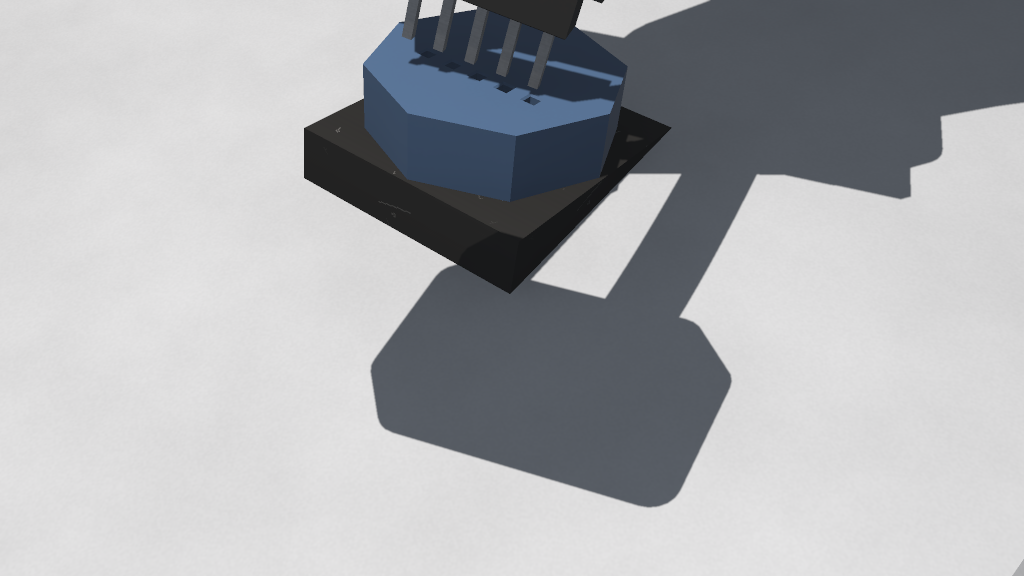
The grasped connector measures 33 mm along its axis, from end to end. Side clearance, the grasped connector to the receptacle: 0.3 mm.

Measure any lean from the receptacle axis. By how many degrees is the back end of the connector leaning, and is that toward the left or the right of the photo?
9.8°, toward the right.

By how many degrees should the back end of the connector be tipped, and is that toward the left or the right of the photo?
9.8°, toward the left.

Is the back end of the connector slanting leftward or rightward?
It slants rightward.

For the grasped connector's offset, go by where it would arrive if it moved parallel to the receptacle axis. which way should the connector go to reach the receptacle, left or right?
right

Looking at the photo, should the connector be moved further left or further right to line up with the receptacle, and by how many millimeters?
Further right, 2.0 mm

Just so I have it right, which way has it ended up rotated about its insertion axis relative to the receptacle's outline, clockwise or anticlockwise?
Anticlockwise

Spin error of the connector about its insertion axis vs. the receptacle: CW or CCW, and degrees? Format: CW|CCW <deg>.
CCW 19.5

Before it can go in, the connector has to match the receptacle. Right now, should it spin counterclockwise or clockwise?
clockwise

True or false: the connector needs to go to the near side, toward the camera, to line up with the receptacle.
False
